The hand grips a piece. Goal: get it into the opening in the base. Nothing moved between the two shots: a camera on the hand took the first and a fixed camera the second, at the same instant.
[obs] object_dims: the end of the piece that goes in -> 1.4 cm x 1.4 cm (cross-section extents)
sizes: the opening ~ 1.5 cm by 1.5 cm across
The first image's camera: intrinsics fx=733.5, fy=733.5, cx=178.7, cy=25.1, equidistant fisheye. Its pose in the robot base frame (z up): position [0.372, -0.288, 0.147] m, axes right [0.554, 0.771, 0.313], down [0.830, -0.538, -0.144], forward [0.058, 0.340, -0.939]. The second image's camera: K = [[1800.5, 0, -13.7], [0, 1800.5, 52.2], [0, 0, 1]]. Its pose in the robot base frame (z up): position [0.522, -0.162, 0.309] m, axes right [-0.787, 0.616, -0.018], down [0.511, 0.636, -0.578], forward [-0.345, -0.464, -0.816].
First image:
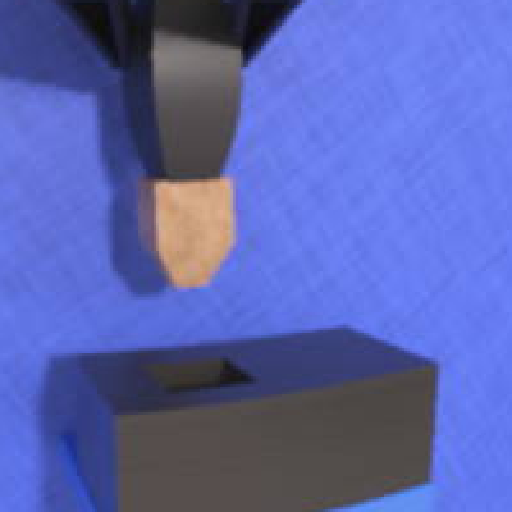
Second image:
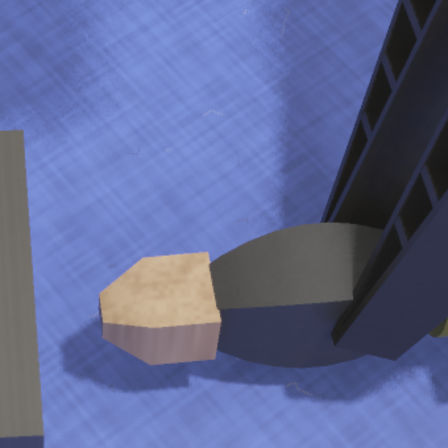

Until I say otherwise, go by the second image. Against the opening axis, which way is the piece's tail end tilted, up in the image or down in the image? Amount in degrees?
up, 2°

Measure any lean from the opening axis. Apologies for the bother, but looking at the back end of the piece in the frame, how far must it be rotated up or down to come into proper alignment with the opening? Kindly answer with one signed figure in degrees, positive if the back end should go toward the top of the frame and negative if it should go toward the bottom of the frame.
-2°

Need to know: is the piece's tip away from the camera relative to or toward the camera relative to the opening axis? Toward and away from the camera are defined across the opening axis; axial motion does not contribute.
away

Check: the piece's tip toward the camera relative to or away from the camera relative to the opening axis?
away

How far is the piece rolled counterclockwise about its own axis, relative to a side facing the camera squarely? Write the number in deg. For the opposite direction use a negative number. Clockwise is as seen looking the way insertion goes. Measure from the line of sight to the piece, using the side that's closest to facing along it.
-28

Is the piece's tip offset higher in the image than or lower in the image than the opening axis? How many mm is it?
lower, 9.9 mm

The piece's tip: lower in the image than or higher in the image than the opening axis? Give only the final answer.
lower

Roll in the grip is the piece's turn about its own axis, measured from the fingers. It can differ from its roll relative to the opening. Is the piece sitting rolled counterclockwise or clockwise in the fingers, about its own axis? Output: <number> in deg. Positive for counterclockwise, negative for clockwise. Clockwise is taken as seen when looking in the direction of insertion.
17
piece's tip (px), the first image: (186, 284)
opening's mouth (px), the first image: (198, 374)
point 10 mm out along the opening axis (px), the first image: (198, 317)
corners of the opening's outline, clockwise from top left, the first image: (142, 365), (224, 357), (258, 381), (168, 393)
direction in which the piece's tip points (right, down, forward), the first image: [0.04, 0.99, -0.13]
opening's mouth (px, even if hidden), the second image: (29, 262)
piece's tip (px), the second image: (100, 315)
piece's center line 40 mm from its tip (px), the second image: (323, 295)
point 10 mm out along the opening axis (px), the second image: (87, 259)
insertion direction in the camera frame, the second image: [-1.00, 0.05, -0.01]
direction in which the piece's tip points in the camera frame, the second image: [-1.00, 0.09, -0.03]
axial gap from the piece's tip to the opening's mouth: 12.5 mm
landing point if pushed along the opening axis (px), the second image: (30, 319)
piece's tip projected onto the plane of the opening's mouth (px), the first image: (187, 348)
